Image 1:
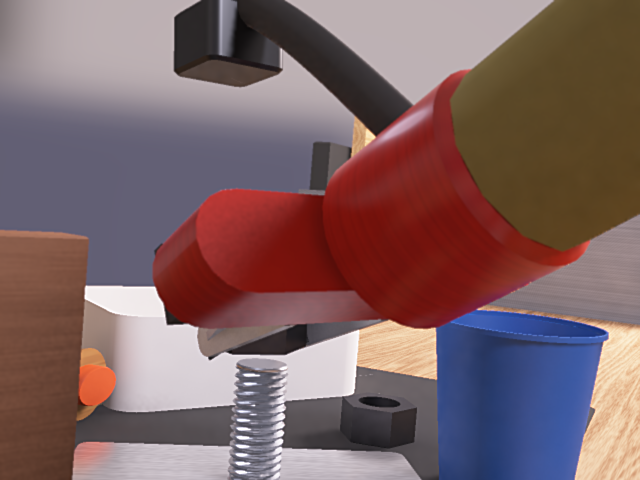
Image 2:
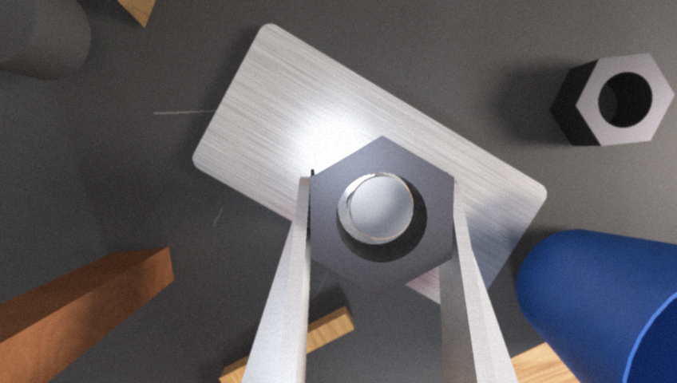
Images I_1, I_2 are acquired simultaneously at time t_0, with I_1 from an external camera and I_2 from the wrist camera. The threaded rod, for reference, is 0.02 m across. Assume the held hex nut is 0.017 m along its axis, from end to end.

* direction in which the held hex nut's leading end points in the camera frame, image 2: [0.02, -0.10, 0.99]
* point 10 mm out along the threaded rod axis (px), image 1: [264, 336]
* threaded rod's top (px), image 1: [262, 363]

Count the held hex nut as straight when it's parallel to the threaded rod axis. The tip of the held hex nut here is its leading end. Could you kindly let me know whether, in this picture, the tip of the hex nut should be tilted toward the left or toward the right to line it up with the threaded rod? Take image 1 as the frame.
The tip should be tilted toward the left.

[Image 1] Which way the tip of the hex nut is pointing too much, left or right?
It points too much to the right.
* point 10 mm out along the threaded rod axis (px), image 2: [386, 213]
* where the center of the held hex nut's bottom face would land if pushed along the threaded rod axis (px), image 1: [254, 363]
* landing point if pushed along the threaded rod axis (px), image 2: [373, 204]
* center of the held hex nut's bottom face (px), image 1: [256, 346]
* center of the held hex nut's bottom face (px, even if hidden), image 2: [375, 207]

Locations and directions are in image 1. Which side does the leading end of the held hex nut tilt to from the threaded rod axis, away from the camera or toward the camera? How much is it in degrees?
away, 1°
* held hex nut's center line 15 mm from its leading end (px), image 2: [380, 216]
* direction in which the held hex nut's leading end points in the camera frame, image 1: [-0.04, 1.00, 0.05]
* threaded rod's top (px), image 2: [381, 207]

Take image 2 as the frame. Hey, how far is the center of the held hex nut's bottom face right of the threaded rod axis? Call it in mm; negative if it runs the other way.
-3

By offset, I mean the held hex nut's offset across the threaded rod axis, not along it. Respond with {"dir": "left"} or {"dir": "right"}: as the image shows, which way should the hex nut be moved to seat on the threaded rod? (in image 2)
{"dir": "right"}
